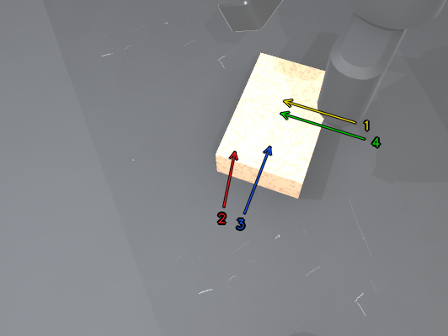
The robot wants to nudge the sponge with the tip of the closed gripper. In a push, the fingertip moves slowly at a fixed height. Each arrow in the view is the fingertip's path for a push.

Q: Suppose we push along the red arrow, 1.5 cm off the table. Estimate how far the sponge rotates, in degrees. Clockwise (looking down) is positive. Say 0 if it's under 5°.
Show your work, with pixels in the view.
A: The push goes from (223, 206) to (234, 152).
In the view, it goes mostly up.
The center of mass is at (278, 122).
The push's line passes left of the center of mass.
Pushing up, left of the center of mass, turns it clockwise.
Answer: 12
